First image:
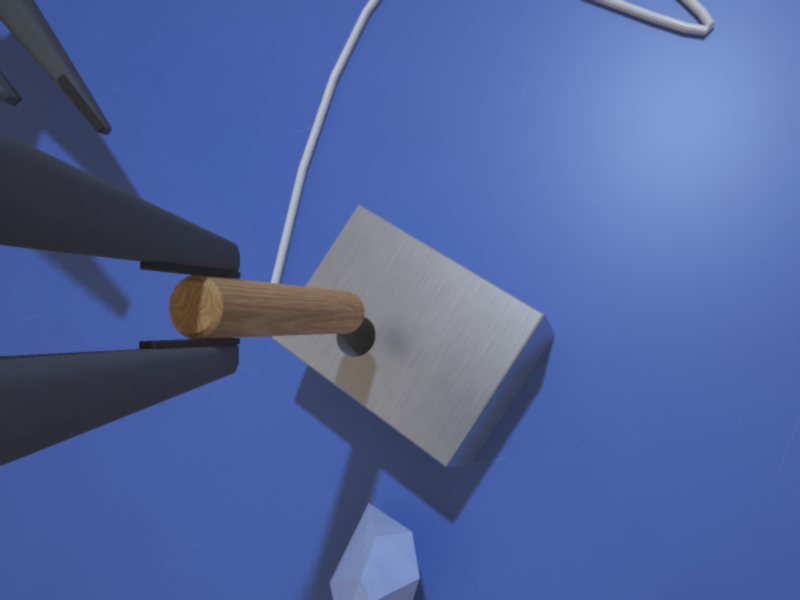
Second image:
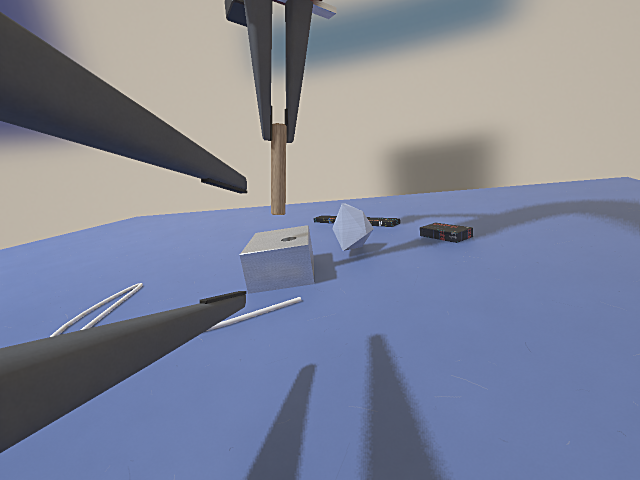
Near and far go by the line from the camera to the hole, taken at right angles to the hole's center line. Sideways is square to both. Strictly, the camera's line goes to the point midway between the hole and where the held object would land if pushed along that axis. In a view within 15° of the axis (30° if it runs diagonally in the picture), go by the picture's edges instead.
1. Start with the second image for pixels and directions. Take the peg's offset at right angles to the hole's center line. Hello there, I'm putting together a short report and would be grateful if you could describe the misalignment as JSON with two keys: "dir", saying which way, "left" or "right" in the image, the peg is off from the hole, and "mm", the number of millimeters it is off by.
{"dir": "left", "mm": 6.0}

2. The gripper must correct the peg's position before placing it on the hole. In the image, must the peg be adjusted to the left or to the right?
To the right

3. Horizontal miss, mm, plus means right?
-6.0 mm

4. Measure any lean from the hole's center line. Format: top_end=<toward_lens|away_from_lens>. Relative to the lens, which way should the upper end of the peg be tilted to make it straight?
top_end=toward_lens

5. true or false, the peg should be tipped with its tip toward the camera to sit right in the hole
false

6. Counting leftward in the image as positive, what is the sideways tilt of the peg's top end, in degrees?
-10.4°

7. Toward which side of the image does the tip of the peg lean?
Left

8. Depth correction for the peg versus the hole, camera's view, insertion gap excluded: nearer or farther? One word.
nearer
